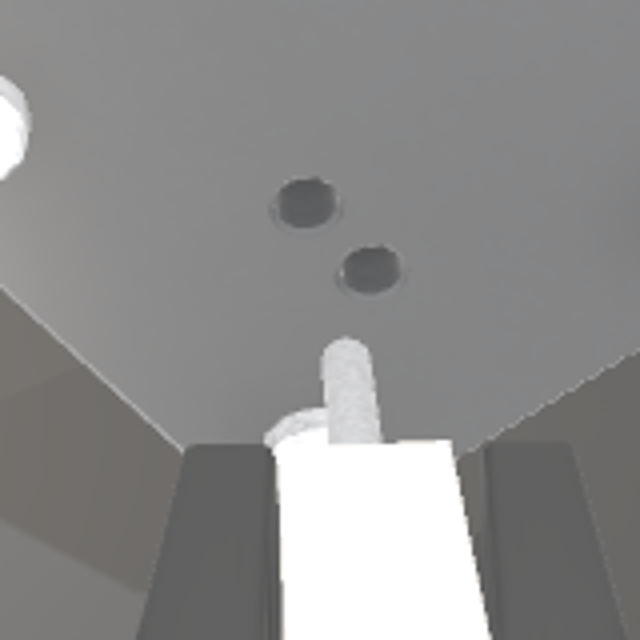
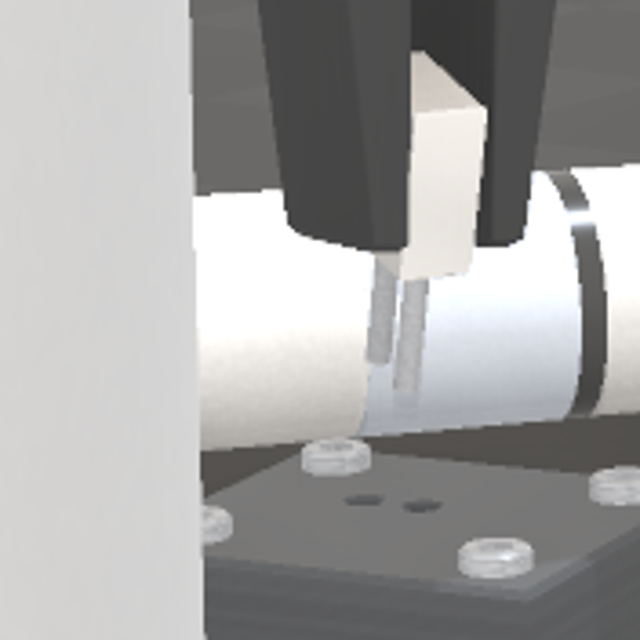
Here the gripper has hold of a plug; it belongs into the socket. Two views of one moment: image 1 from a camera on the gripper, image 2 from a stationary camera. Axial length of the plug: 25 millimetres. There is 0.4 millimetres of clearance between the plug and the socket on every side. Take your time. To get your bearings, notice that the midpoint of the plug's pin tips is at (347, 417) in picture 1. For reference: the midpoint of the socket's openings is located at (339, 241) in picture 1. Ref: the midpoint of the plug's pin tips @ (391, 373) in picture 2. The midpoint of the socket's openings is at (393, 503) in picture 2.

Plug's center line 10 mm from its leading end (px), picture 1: (363, 567)
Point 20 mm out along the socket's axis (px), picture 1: (373, 607)
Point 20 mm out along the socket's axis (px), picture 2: (385, 257)
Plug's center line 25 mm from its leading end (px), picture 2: (419, 85)
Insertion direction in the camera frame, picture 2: [-0.01, 0.97, 0.23]
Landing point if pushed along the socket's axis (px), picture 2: (395, 501)
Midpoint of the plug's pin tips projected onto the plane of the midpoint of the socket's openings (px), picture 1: (332, 246)
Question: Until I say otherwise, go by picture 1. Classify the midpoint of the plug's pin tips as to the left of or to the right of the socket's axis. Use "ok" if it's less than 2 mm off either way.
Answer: ok
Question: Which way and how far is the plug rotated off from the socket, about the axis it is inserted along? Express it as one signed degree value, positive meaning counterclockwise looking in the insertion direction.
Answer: -36°
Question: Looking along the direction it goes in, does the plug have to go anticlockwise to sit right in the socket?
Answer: Yes
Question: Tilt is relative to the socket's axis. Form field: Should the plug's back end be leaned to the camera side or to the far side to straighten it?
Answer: The back end should be leaned 15° to the far side.
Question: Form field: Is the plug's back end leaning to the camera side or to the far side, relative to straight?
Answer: The back end leans 15° to the camera side.
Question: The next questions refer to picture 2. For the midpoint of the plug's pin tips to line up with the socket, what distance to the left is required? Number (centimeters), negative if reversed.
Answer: 0.0
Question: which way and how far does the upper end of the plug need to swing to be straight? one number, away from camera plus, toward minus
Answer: +13°
